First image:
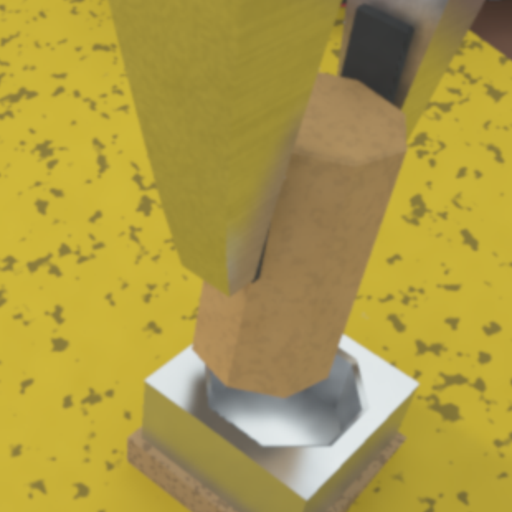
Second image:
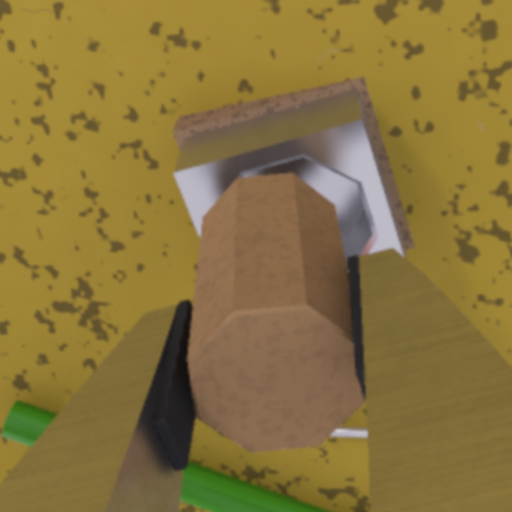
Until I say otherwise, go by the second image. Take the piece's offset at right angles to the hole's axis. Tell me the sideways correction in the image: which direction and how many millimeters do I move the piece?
Right, 5 mm
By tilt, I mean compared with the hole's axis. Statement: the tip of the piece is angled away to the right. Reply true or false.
false
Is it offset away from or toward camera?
Toward
